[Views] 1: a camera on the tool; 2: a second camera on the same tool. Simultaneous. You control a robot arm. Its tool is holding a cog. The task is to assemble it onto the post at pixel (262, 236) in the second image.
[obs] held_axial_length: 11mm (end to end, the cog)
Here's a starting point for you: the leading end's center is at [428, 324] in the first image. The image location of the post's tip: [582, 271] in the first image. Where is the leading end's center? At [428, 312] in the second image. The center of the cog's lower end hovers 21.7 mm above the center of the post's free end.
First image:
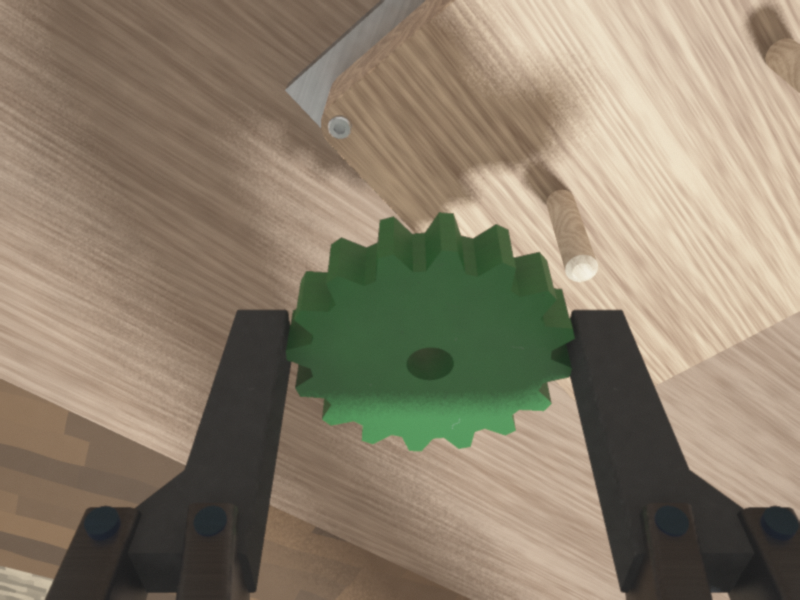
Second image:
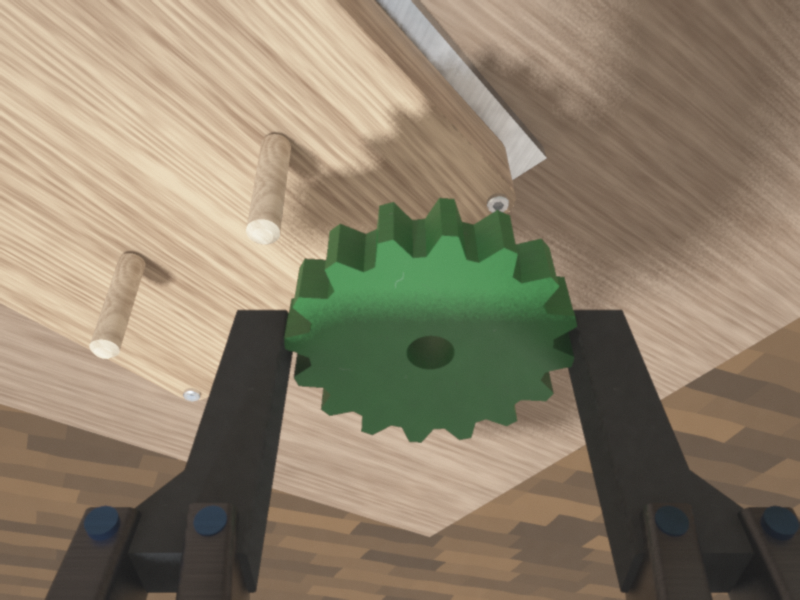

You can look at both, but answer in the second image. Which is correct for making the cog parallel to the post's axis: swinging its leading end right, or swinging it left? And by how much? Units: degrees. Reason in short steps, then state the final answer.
Leading end at [428, 312]
10 mm back along its center line: [430, 349]
If it were straight, that would be at [431, 352]
The difference has a component of 1.9 px left
At about 5.32 px/mm, that's 1.9 / 5.32 = 0.4 mm
Its back end leans asin(0.4 / 10) = 2° that way, so its leading end points right
So: Left, 2°
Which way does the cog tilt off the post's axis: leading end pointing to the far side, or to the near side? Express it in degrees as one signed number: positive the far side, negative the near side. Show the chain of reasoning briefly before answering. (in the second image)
Leading end at [428, 312]
10 mm back along its center line: [430, 349]
If it were straight, that would be at [431, 352]
The difference has a component of 3.3 px to the near side
At about 3.42 px/mm, that's 3.3 / 3.42 = 1.0 mm
Its back end leans asin(1.0 / 10) = 6° that way, so its leading end points to the far side
So: 6
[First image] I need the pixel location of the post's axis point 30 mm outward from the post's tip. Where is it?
[610, 359]
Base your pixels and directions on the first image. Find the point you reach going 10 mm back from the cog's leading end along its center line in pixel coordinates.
[430, 360]
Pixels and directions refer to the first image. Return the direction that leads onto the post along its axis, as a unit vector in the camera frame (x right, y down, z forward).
[0.03, -0.58, 0.81]
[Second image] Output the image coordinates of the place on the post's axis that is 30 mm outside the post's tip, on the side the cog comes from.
[246, 345]
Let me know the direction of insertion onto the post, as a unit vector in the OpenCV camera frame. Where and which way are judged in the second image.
[-0.03, -0.73, 0.68]
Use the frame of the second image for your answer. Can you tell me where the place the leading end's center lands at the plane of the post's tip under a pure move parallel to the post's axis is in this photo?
[423, 238]
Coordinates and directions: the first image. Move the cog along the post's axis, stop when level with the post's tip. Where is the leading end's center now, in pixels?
[428, 264]
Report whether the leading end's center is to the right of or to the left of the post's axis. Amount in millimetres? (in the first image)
Left, 33.4 mm
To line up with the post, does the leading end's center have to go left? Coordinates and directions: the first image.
No
